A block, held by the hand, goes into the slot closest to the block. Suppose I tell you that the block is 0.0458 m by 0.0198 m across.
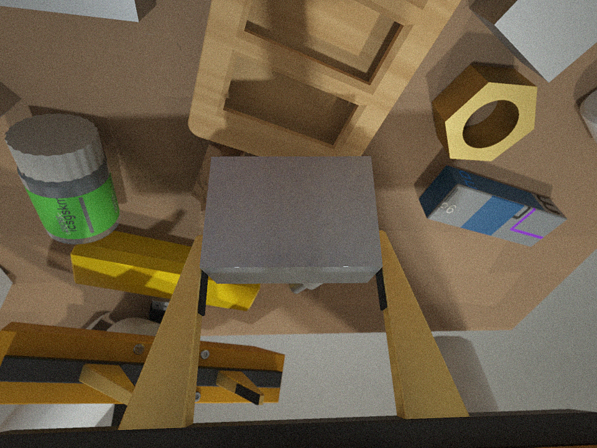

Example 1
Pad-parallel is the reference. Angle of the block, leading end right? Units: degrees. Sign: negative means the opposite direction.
1
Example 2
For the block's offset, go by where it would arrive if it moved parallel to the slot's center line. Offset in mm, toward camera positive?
-5.5 mm
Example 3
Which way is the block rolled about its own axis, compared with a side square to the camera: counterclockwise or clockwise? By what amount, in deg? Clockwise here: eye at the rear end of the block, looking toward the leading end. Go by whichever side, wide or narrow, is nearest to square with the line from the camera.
1 degree counterclockwise
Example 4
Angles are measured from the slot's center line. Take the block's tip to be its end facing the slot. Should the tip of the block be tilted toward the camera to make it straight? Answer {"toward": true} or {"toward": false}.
{"toward": false}
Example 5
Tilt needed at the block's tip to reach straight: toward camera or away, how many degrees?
Away, 22°
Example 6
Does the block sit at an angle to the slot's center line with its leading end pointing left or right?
Right
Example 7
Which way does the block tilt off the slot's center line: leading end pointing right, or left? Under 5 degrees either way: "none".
none
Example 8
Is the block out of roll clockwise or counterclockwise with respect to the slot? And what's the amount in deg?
23 degrees counterclockwise
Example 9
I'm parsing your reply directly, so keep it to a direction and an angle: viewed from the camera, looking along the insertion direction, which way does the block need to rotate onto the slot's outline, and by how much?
clockwise 23°
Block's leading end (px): [291, 174]
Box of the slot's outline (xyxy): [222, 58, 359, 151]
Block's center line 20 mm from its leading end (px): [291, 233]
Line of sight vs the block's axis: 60 degrees
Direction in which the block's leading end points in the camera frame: [-0.01, -0.93, 0.37]
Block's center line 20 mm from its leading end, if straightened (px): [293, 219]
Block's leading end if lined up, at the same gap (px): [292, 159]
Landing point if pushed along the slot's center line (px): [290, 123]
